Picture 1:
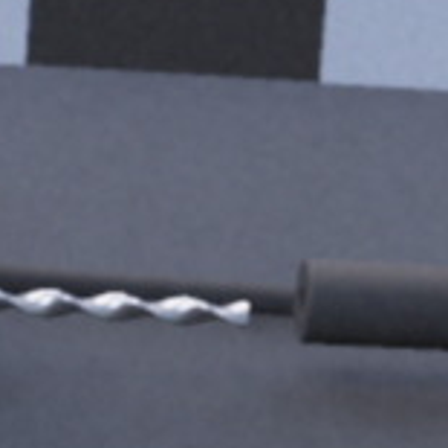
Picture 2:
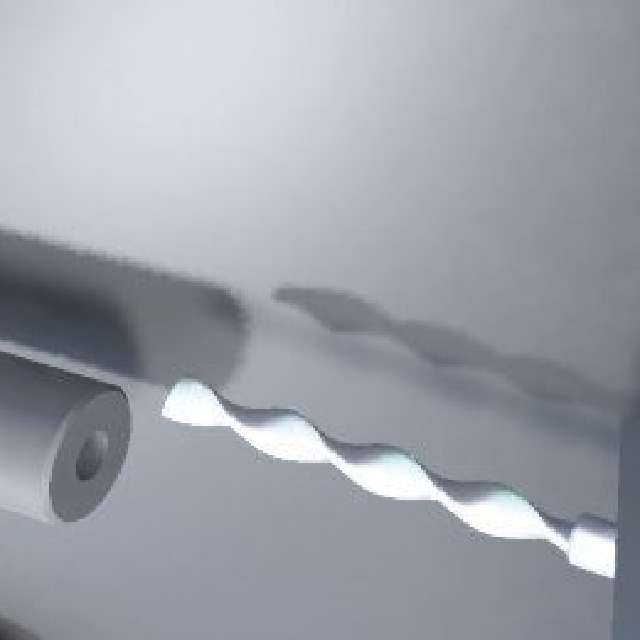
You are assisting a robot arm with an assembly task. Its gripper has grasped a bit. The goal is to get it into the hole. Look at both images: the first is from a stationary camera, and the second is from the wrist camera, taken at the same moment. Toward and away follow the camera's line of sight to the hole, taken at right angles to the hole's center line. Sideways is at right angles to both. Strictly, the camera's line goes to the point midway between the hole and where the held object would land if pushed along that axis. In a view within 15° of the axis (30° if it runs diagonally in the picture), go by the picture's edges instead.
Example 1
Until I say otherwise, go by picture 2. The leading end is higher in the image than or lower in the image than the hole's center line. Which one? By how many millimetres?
Higher, 5.4 mm
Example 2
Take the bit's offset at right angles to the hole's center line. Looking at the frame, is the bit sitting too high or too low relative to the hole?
Too high
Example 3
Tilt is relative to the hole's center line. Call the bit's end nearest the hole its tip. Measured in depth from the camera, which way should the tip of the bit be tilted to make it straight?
Away from the camera
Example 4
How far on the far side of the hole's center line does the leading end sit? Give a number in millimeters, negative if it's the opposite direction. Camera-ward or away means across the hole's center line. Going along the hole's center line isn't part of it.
-5.4
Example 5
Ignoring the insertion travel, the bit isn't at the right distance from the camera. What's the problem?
It's too close to the camera.
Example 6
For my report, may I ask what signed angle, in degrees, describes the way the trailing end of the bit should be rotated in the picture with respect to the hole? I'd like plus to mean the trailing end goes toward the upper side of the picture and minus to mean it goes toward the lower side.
+3°
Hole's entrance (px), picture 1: (301,301)
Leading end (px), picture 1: (246,315)
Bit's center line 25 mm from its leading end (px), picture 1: (28,303)
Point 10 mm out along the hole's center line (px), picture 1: (217,296)
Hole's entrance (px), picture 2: (92,455)
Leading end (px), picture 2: (175,394)
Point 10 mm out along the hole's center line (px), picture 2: (209,493)
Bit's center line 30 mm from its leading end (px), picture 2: (581,539)
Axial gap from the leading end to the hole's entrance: 7.6 mm
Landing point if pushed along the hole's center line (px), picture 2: (84,367)
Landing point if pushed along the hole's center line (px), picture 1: (312,319)
